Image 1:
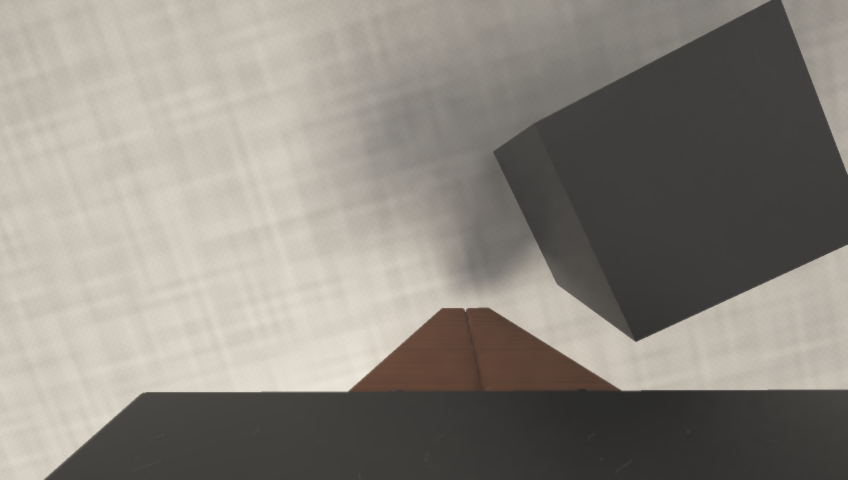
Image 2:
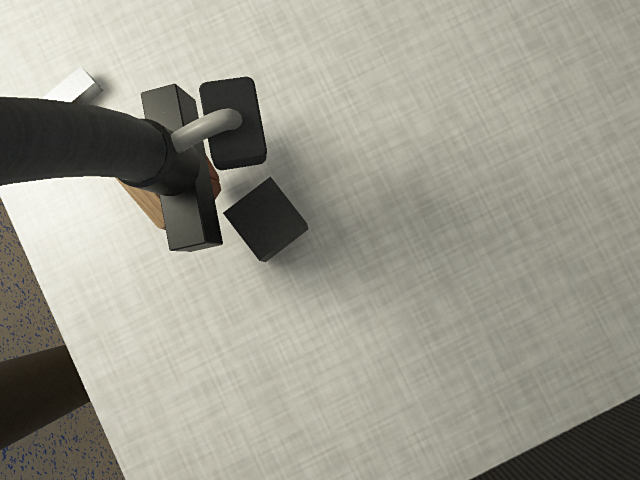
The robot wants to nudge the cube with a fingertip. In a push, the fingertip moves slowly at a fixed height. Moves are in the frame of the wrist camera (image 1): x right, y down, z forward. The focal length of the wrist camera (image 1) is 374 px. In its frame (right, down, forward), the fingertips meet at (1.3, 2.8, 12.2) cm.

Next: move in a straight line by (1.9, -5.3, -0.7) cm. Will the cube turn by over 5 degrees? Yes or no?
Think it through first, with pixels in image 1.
The push goes from (465, 325) to (530, 157).
In image 1, it goes mostly up.
The center of mass is at (635, 182). Projected to the push's height, it's at (618, 183).
The push's line passes left of the center of mass.
Pushing up, left of the center of mass, turns it clockwise.
Answer: Yes

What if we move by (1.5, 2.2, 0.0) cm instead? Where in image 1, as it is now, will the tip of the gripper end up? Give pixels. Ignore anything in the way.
(510, 391)

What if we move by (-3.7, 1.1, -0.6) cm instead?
(349, 365)

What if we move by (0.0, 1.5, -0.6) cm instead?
(467, 378)

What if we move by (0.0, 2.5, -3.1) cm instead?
(479, 456)
